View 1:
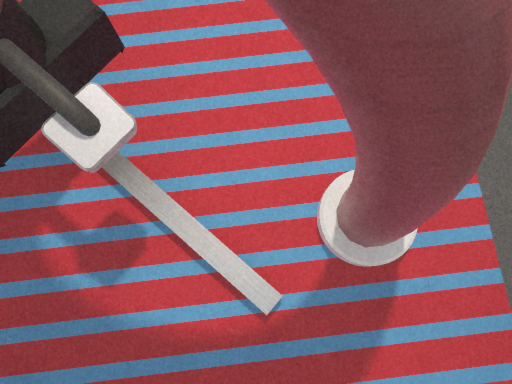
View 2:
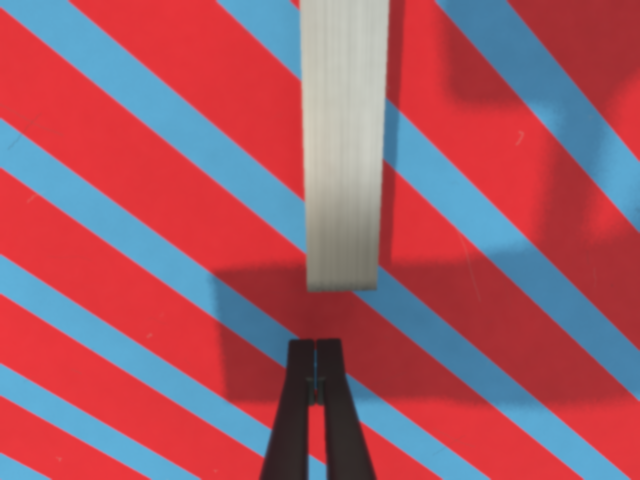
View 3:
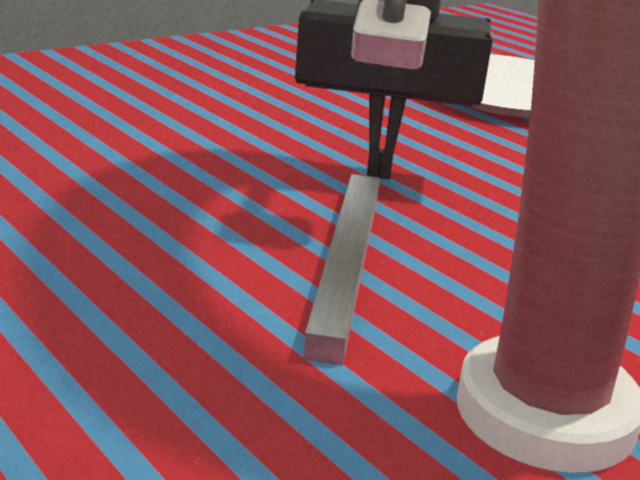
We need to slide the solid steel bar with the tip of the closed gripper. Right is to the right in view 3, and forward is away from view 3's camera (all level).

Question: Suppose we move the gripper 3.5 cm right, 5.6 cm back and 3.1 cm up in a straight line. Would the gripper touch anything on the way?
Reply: No.
